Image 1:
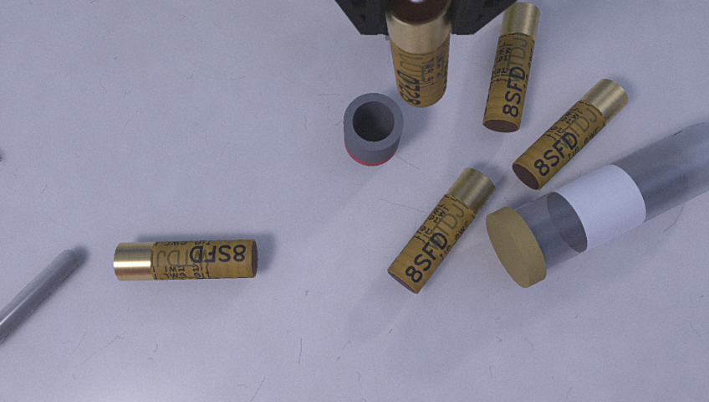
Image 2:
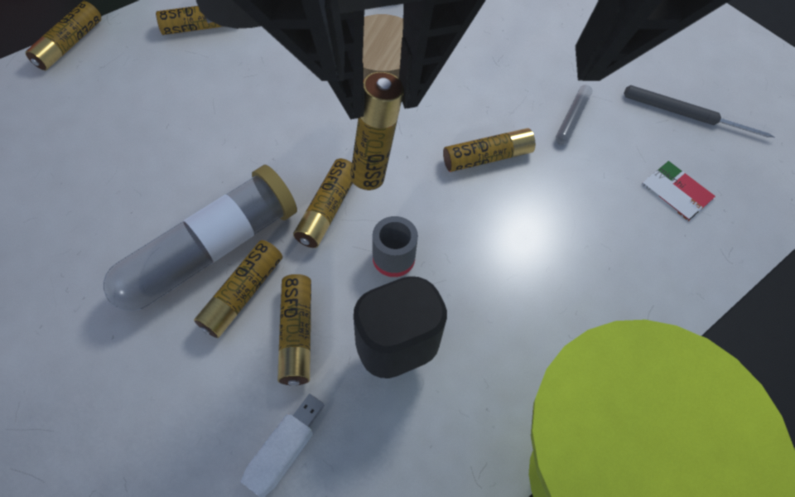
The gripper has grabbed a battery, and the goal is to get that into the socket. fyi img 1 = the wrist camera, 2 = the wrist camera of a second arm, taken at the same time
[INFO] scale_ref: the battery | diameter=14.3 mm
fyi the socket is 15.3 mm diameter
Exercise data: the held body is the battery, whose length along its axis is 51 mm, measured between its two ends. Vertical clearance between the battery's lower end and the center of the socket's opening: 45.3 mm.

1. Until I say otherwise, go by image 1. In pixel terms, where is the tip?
(421, 84)

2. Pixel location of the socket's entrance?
(373, 121)

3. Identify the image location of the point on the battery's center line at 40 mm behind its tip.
(418, 16)

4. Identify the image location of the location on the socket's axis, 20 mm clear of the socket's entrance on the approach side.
(375, 101)

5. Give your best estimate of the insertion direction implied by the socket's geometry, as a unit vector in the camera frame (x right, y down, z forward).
[0.00, 0.19, 0.98]

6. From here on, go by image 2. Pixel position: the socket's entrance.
(395, 235)

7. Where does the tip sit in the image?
(367, 177)

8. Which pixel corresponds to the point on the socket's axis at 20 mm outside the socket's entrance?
(396, 212)

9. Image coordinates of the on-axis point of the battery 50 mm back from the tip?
(383, 85)

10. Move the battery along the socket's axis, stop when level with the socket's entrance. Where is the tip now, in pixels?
(368, 233)

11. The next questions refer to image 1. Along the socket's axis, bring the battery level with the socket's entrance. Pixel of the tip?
(407, 132)

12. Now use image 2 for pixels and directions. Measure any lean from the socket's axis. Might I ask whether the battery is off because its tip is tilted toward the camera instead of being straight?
Yes

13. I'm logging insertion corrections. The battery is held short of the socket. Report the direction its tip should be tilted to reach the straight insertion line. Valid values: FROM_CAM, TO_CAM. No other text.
FROM_CAM

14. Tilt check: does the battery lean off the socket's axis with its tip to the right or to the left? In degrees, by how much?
left, 7.0°

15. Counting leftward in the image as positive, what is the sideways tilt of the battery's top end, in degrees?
-7.0°

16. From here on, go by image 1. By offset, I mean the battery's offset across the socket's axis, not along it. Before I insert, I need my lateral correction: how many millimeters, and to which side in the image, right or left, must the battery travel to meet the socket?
12.8 mm, left

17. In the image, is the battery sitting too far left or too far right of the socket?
Right
